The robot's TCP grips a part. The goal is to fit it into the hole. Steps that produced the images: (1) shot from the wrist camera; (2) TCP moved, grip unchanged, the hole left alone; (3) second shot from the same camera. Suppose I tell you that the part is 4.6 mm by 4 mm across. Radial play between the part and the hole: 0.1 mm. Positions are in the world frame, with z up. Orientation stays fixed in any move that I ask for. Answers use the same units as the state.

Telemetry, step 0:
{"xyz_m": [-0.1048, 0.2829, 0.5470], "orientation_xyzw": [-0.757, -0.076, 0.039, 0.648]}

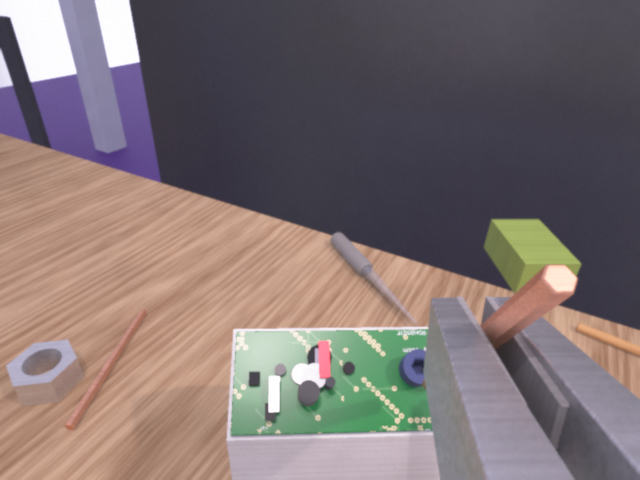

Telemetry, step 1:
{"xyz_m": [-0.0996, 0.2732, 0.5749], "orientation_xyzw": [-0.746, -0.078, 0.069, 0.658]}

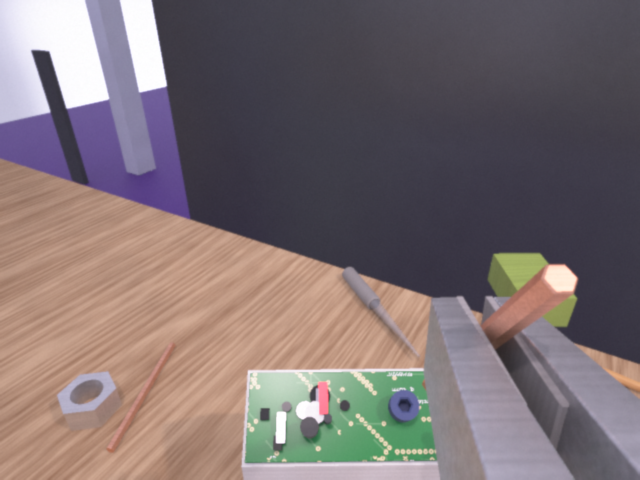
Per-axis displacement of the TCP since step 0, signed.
[0.0052, -0.0097, 0.0279]
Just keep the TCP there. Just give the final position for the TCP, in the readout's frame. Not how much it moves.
[-0.0996, 0.2732, 0.5749]
